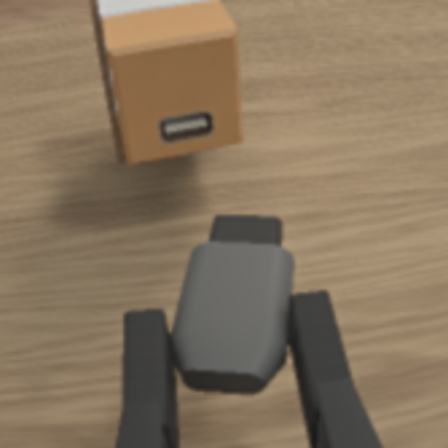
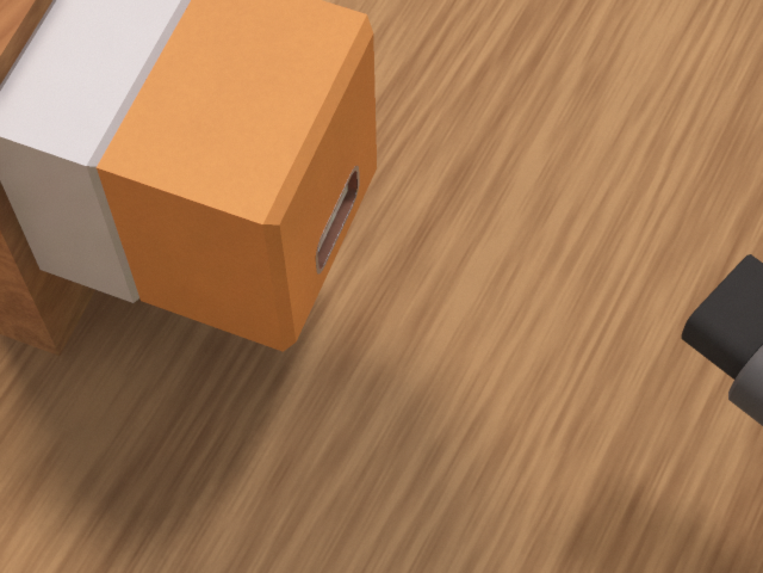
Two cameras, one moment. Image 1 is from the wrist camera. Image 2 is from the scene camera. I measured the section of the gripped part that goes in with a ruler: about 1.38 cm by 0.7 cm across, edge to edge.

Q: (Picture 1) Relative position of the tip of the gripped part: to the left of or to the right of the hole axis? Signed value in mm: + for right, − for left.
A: 5.0
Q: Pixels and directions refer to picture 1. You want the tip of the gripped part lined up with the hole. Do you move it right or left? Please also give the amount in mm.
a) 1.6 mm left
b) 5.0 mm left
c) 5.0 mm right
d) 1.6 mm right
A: b
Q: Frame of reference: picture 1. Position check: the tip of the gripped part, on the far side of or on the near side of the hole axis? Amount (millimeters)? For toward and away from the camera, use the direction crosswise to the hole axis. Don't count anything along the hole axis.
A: Near side, 5.9 mm
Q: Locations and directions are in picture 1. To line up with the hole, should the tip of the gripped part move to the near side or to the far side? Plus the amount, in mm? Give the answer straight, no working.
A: Far side, 5.9 mm
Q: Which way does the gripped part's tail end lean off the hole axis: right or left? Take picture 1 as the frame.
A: Left
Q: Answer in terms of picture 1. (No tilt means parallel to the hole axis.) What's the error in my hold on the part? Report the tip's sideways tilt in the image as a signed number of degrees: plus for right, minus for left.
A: 21°
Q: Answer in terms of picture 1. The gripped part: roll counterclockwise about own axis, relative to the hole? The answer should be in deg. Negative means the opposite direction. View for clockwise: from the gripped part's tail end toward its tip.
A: 0
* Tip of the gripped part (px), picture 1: (248, 227)
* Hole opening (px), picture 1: (186, 127)
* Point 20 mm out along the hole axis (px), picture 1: (201, 168)
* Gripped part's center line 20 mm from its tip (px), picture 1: (235, 302)
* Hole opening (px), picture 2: (337, 219)
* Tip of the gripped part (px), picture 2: (714, 295)
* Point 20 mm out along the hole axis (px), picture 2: (473, 265)
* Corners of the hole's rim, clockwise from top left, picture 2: (356, 164), (357, 192), (319, 274), (316, 248)
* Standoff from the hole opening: 51.8 mm
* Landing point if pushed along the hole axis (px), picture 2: (346, 172)
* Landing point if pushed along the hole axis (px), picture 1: (197, 103)
